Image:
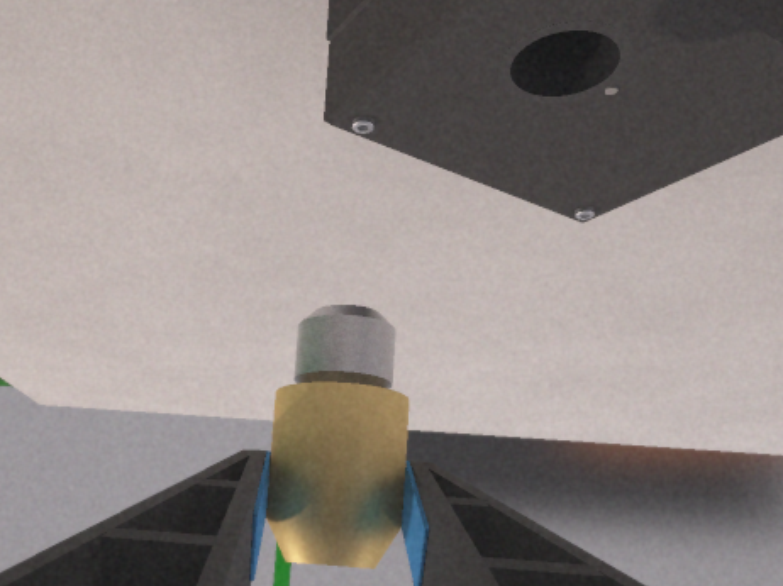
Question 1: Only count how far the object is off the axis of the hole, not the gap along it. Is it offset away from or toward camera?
Away
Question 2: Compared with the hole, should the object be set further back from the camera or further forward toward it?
Further forward
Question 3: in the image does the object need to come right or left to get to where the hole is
right
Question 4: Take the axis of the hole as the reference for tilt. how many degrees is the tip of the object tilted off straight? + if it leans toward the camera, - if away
+2°
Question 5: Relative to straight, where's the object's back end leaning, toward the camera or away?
It's leaning away from the camera.
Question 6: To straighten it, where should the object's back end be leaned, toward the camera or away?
It should be leaned toward the camera.
